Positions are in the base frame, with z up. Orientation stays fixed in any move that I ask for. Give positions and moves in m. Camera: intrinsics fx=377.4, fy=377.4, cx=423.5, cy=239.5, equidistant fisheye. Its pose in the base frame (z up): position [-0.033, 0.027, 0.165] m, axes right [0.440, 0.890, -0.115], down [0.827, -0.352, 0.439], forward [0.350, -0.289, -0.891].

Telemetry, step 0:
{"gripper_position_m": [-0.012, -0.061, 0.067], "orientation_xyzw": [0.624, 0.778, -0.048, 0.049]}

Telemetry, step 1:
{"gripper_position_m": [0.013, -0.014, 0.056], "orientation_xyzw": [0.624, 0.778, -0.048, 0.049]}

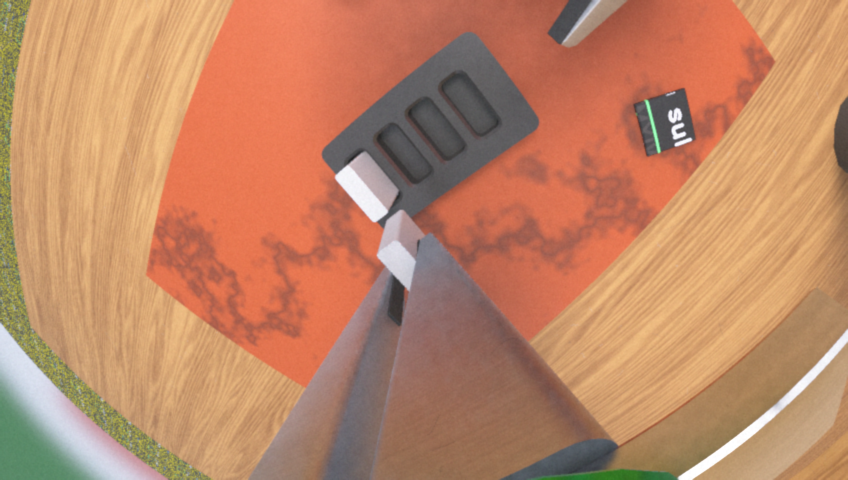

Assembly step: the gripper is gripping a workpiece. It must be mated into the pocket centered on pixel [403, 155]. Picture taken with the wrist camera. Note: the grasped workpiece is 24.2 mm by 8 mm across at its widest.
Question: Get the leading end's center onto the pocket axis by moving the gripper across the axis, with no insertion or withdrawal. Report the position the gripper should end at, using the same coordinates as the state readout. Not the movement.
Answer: [-0.012, -0.011, 0.056]
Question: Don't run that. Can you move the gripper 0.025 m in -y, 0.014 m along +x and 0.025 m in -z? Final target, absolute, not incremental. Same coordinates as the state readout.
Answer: [0.027, -0.039, 0.031]
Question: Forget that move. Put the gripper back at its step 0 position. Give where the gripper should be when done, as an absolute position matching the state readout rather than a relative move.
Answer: [-0.012, -0.061, 0.067]
